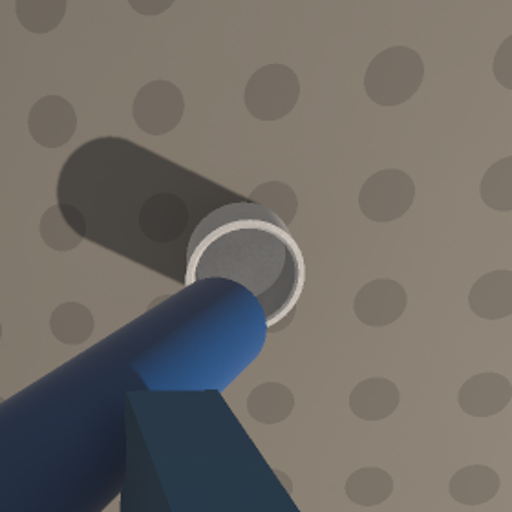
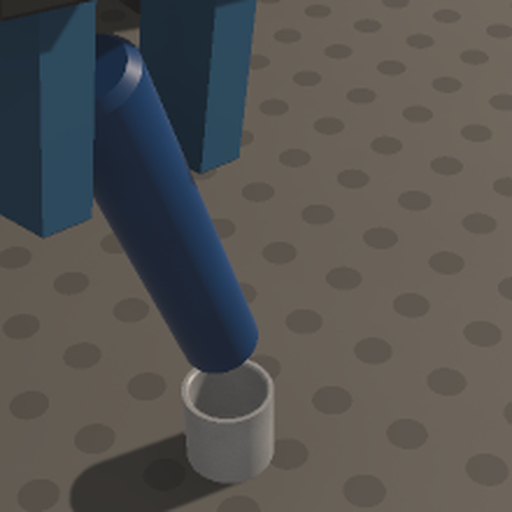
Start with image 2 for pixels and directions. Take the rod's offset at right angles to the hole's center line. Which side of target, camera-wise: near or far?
Near.
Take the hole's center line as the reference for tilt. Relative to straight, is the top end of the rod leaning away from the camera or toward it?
It leans 16 degrees toward the camera.
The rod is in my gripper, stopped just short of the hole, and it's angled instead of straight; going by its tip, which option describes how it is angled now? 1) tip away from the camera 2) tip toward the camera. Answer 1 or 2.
1
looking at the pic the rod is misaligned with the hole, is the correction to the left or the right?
to the right
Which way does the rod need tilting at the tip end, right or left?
Left
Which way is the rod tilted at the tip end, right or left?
Right
